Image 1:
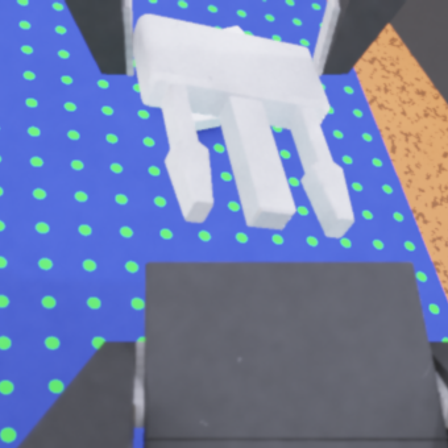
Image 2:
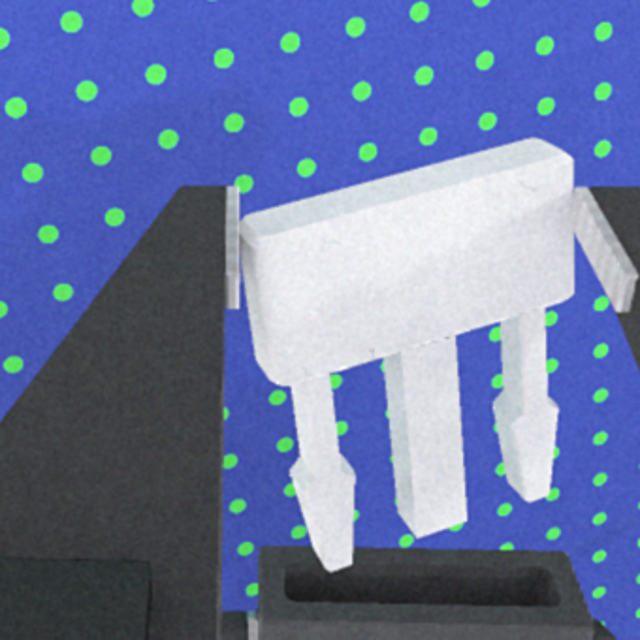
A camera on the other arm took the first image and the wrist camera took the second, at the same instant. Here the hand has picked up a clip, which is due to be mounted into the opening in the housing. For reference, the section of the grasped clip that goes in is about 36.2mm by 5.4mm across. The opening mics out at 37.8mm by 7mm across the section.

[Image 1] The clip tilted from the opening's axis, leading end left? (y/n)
no

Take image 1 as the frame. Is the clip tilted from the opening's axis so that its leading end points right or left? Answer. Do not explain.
right

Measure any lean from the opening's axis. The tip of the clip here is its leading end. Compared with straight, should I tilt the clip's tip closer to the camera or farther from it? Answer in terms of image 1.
Farther from the camera.

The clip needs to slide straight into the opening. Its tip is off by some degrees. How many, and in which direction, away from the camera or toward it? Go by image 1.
2 degrees, toward the camera.

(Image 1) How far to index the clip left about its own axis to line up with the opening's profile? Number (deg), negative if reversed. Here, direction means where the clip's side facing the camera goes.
19

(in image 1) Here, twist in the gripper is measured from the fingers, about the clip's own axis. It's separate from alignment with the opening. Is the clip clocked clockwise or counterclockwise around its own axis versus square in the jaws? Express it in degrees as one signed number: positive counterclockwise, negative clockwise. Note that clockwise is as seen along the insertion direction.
19

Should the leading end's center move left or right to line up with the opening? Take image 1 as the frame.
left

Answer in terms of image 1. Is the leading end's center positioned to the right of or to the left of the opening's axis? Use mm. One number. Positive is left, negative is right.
-0.6

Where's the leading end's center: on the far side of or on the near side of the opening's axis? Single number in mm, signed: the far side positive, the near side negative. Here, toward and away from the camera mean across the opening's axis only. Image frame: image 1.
-0.4

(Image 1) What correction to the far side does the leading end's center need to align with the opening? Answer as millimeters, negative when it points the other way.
0.4

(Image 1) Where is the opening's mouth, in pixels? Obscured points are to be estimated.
(273, 281)

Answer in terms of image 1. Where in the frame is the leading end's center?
(272, 220)

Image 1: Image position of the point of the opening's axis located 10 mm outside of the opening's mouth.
(269, 234)

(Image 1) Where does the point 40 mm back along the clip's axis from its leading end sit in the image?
(229, 73)

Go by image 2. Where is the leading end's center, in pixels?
(432, 519)

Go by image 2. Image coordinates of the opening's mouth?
(419, 584)

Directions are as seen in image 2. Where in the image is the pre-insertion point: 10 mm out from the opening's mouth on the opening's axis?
(425, 531)

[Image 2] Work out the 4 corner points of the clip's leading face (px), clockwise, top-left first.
(311, 544), (528, 470), (551, 494), (328, 572)

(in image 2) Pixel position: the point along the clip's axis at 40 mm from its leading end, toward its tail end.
(411, 255)

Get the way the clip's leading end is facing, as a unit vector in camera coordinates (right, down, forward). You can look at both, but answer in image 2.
[0.15, 0.91, 0.39]

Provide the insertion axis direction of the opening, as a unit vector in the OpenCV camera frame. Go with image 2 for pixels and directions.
[0.02, 0.89, 0.46]

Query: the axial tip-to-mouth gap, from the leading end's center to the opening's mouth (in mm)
12.7 mm

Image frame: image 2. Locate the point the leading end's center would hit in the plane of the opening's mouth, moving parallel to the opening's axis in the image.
(424, 586)

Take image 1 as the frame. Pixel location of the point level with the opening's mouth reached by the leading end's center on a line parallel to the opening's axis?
(277, 280)
